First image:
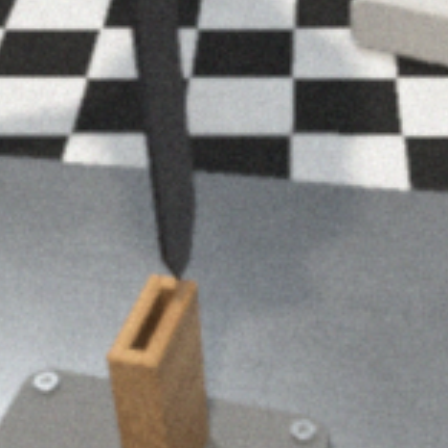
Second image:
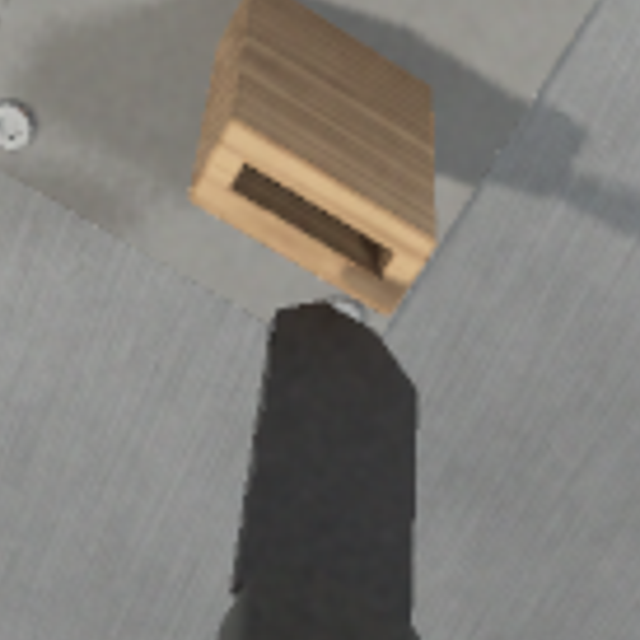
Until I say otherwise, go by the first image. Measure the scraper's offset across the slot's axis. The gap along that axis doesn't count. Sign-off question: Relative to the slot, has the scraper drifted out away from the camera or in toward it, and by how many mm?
Out away from the camera, 4.2 mm
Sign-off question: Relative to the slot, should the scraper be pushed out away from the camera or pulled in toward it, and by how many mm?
In toward the camera, 4.2 mm
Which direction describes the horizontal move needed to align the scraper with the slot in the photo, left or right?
Left
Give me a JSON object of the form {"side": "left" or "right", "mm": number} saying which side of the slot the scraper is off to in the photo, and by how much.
{"side": "right", "mm": 5.9}
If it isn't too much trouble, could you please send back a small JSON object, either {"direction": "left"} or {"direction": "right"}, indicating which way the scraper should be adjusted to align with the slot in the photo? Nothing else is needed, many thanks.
{"direction": "left"}
